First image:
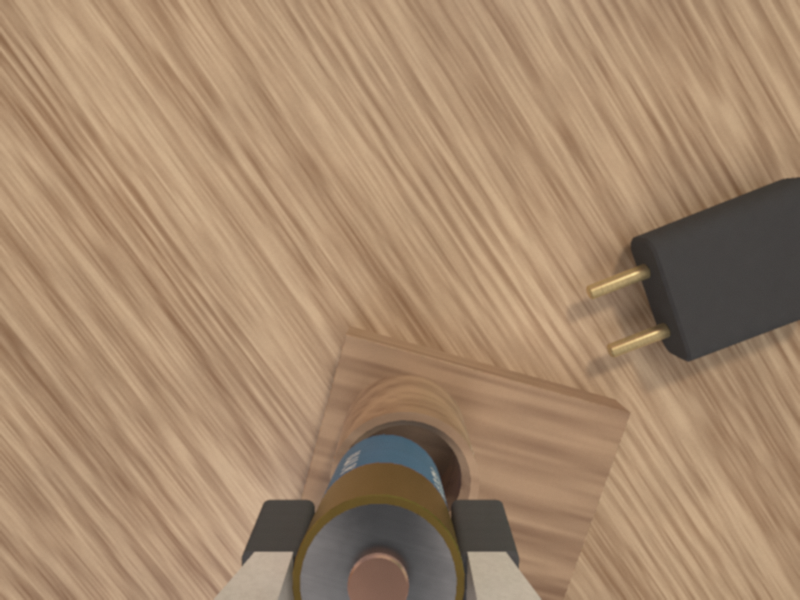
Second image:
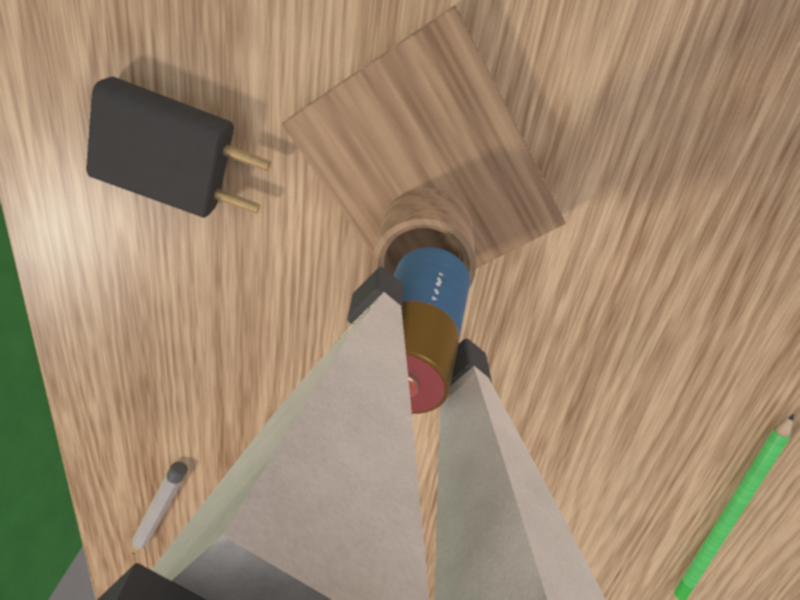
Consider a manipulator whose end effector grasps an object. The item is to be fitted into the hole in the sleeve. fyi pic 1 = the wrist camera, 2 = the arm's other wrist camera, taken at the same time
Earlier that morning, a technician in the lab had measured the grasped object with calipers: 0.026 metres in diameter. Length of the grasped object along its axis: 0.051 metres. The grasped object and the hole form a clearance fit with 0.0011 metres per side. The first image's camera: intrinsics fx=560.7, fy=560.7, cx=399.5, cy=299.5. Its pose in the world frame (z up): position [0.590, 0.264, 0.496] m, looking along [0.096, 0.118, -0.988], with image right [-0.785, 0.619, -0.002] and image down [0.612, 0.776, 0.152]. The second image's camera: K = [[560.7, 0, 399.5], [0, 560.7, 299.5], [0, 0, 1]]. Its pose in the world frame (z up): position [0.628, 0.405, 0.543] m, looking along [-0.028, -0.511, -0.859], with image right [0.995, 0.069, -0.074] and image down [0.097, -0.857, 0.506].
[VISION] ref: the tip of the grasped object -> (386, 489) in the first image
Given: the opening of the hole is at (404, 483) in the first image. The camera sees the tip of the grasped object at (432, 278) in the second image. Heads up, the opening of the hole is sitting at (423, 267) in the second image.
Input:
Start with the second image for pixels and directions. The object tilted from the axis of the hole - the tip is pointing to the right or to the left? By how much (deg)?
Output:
7.8 degrees right

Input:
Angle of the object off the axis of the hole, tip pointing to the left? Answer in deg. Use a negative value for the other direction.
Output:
-7.8

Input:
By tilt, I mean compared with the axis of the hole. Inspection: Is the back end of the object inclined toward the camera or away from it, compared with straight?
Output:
The back end is inclined 9.1° away from the camera.

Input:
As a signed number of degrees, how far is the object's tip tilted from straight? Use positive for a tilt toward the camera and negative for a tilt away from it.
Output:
+9.1°

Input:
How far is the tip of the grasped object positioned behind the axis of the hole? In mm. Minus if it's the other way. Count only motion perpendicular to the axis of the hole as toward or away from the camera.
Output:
2.7
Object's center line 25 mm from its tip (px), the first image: (383, 525)
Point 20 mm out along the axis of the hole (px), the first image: (405, 529)
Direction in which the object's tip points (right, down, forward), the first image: [0.00, 0.06, 1.00]
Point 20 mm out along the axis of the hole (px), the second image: (421, 296)
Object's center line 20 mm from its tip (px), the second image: (422, 315)
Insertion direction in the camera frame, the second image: [0.07, -0.51, 0.86]
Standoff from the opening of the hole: 2.6 mm
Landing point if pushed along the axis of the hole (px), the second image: (433, 274)
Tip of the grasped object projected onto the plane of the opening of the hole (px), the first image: (386, 484)

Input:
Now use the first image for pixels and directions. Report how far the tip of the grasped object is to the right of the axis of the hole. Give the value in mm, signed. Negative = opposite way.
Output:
-4.4

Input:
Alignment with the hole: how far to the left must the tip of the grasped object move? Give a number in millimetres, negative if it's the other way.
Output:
-4.4
